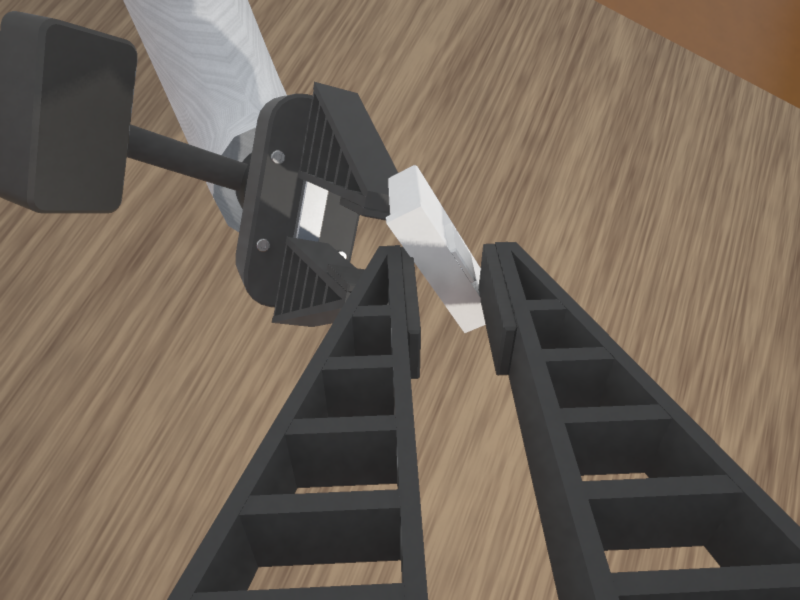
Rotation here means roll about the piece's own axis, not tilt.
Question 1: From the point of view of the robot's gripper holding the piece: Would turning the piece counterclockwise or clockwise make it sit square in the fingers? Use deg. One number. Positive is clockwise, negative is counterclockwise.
+29
